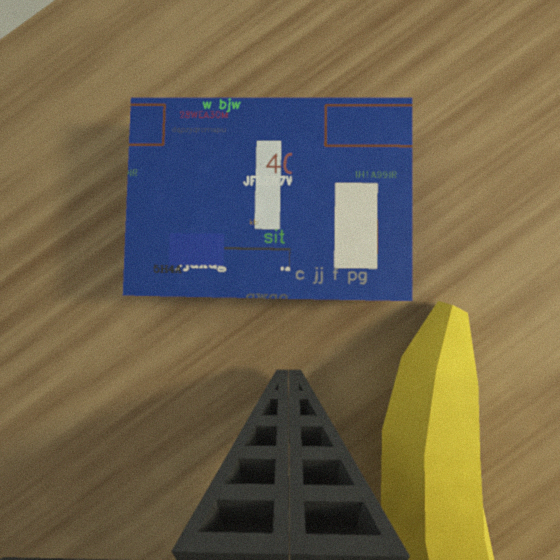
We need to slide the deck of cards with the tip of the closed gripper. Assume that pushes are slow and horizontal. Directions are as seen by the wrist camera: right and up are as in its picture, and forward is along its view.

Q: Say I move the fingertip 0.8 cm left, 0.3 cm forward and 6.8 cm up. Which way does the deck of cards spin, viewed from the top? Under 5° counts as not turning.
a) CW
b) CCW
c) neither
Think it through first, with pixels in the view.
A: The push goes from (288, 381) to (266, 200).
In the view, it goes mostly up.
The center of mass is at (269, 204).
The push's line passes through the center of mass.
Pushing up, through the center of mass, slides it with almost no turn.
Answer: c

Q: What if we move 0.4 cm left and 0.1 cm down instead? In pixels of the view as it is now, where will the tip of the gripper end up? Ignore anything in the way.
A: (277, 383)

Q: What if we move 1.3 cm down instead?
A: (288, 416)
